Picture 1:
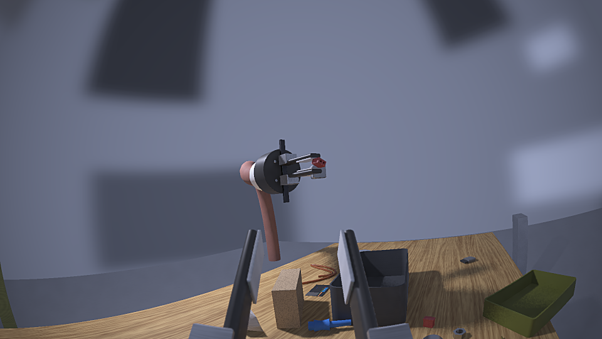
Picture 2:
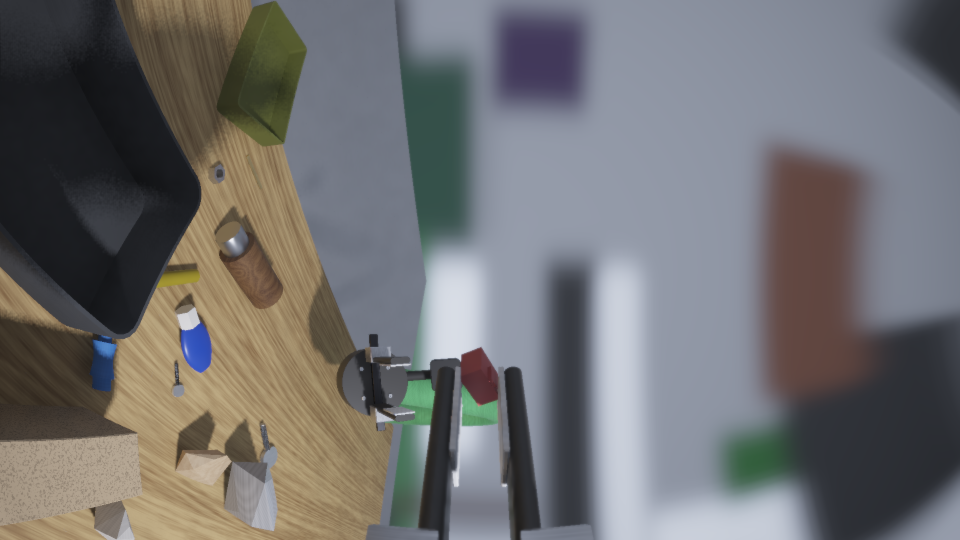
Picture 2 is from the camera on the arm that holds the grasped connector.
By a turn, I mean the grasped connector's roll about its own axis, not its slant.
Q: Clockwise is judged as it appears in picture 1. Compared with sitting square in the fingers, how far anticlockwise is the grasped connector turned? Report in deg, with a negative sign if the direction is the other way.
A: -26
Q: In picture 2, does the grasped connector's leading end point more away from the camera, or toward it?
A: Away
